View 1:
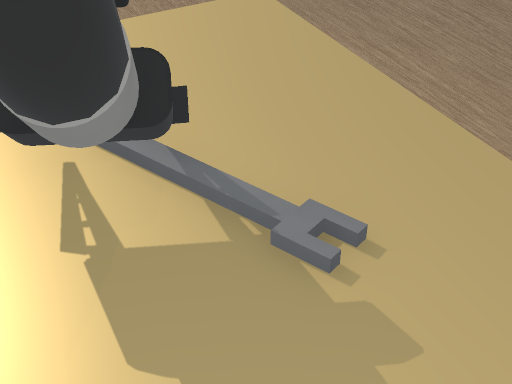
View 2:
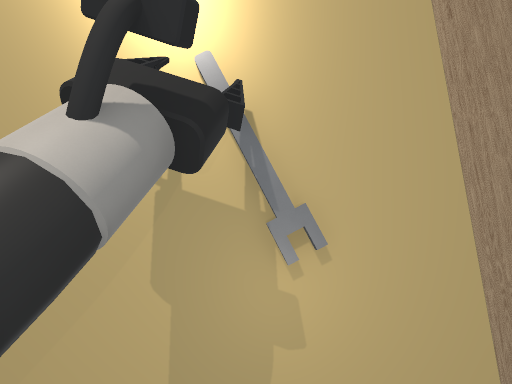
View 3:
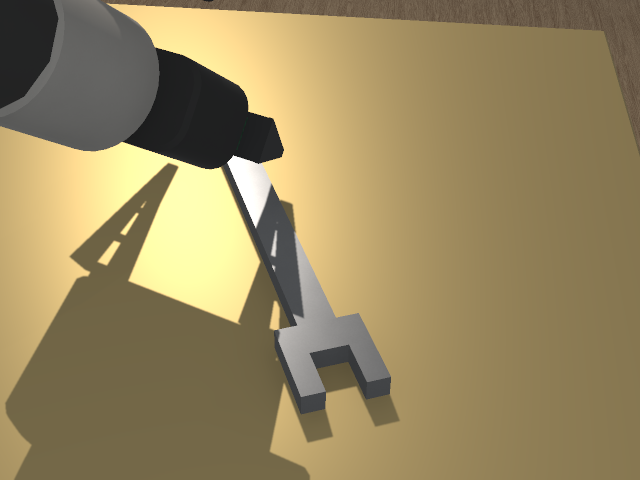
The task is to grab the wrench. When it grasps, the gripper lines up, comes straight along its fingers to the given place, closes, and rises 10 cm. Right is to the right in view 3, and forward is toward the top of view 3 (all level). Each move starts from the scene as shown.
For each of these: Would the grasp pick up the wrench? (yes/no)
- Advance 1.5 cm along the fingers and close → no
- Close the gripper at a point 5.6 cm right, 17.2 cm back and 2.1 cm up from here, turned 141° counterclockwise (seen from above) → no
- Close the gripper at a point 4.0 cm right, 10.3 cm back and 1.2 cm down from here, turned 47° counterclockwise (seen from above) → yes
